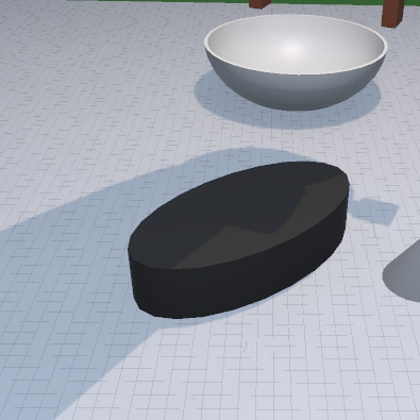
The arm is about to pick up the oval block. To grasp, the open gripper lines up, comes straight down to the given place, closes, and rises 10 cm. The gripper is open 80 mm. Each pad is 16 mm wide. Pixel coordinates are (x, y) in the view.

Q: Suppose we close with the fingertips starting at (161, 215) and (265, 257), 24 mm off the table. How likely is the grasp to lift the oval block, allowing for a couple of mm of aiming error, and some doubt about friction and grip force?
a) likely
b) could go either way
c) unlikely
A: c
